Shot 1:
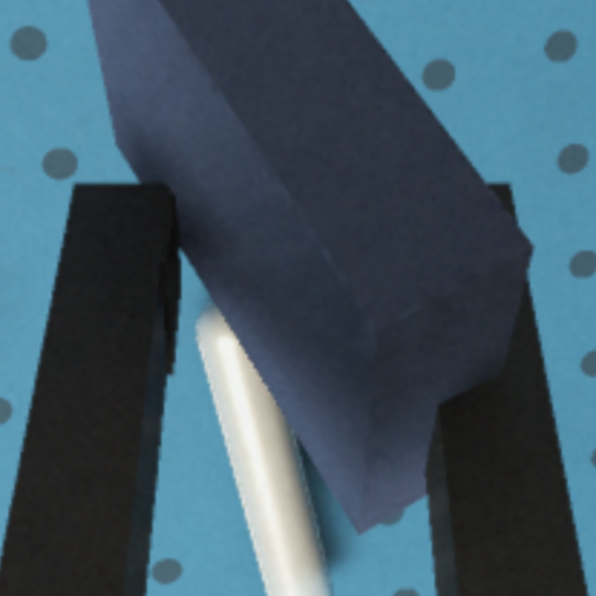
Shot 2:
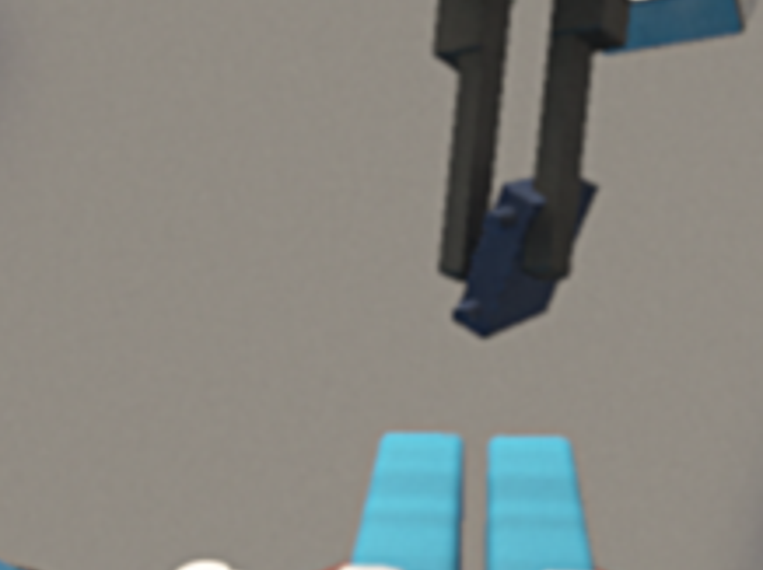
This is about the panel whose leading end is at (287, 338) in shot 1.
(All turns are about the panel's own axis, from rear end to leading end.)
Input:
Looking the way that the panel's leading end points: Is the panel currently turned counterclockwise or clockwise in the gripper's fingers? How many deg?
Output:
counterclockwise, 31°

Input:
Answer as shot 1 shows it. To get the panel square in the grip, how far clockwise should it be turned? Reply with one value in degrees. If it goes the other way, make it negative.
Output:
31

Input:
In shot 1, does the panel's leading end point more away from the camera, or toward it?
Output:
away

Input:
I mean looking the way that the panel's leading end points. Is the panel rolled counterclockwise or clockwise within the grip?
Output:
counterclockwise
